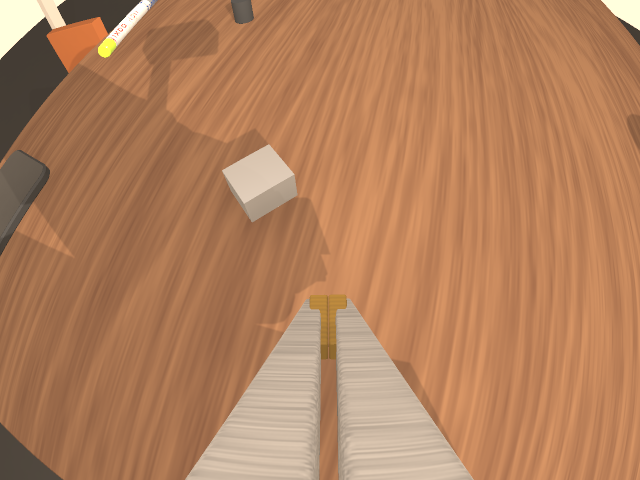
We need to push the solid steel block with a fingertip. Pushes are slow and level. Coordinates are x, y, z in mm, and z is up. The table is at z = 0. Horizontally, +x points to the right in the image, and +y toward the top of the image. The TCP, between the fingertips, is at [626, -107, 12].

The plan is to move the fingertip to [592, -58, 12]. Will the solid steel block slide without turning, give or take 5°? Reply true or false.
false
